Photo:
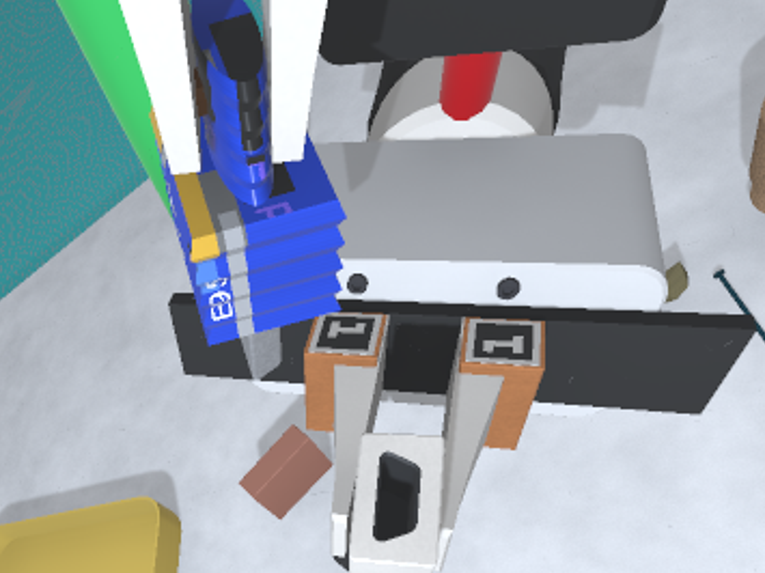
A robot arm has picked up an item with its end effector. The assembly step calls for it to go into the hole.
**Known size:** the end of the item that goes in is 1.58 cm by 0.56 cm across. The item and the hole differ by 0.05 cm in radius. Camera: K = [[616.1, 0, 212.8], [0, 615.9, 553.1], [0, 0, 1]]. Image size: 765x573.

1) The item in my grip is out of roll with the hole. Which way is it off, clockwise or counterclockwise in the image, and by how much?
Counterclockwise, by 22°.

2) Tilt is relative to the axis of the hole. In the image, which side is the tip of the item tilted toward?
Left

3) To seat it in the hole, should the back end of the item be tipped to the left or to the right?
left

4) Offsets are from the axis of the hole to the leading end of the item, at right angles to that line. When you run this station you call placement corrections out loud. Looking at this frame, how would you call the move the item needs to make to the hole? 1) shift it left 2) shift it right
2

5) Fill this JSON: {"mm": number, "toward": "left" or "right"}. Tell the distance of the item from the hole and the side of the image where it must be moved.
{"mm": 22.7, "toward": "right"}

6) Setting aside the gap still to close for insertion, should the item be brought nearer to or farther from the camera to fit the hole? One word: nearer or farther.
nearer

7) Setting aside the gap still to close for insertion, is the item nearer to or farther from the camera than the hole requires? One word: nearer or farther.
farther

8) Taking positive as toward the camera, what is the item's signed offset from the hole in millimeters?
-22.3 mm

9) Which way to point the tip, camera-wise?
Away from the camera.
